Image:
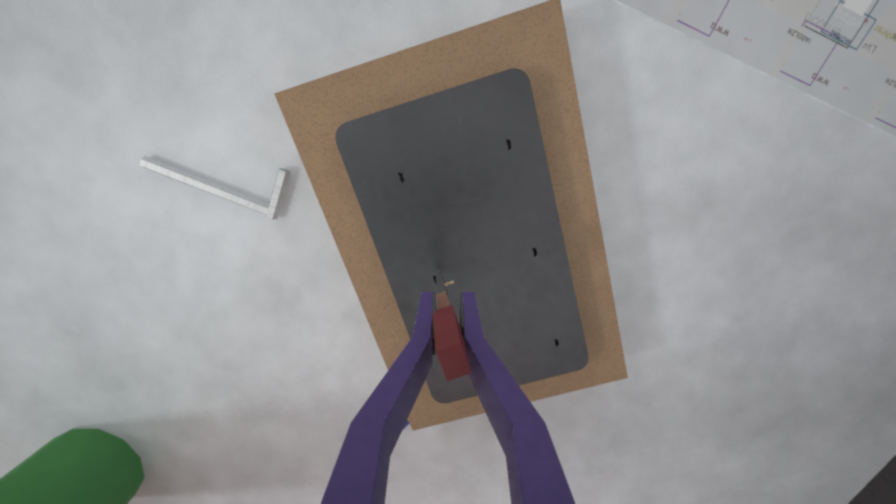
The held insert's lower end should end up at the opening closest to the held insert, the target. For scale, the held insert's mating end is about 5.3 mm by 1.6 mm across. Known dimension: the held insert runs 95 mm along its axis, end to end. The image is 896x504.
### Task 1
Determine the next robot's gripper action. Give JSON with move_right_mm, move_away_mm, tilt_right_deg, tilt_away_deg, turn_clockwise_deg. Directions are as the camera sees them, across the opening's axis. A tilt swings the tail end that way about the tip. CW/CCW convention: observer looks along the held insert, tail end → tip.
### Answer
{"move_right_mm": -1.7, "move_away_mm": 5.8, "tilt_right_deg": -4, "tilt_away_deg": 4, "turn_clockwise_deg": 2}
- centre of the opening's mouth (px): (435, 280)
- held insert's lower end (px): (439, 272)
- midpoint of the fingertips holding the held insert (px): (447, 306)
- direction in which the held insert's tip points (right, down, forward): [-0.07, -0.25, 0.97]
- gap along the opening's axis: 3 mm
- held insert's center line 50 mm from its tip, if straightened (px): (437, 314)
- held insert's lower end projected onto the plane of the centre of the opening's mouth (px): (439, 270)
